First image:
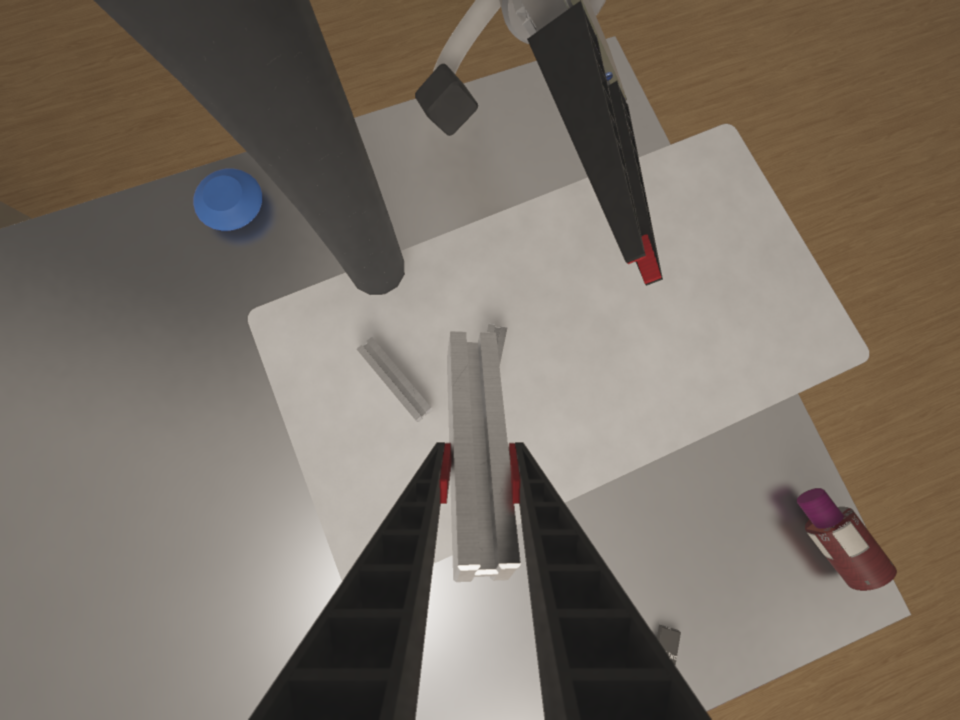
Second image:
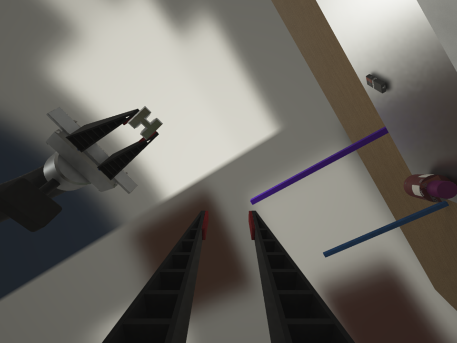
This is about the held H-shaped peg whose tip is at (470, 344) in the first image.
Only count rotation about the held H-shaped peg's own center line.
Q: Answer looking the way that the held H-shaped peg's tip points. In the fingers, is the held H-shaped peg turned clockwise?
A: yes
